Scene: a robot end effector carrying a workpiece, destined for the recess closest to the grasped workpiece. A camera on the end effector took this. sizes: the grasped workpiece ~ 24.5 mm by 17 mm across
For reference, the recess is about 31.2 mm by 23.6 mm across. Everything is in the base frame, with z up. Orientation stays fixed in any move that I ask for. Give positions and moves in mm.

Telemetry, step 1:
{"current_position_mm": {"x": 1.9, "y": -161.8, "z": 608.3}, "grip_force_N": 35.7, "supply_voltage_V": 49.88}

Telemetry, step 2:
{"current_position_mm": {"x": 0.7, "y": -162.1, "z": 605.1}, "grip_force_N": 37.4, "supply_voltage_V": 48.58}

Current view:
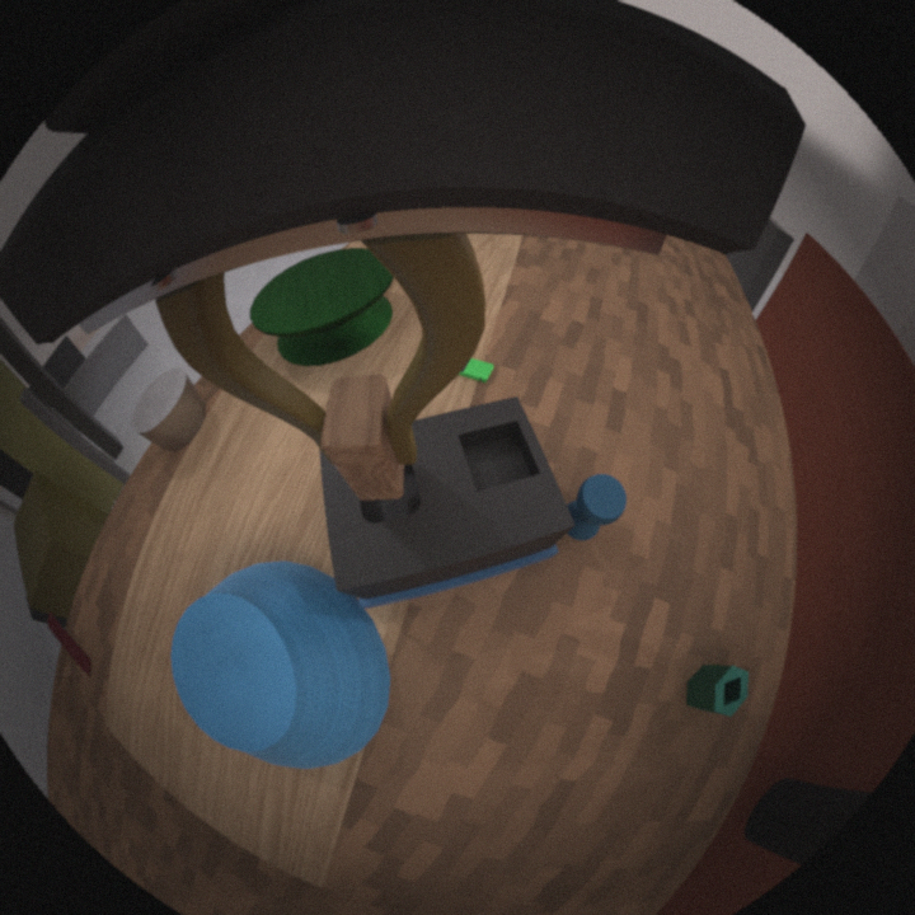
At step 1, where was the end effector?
{"x": 1.9, "y": -161.8, "z": 608.3}

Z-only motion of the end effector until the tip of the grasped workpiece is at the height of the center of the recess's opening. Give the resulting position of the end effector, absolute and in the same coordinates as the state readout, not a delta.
{"x": 0.7, "y": -162.1, "z": 594.7}

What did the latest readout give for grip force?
37.4 N
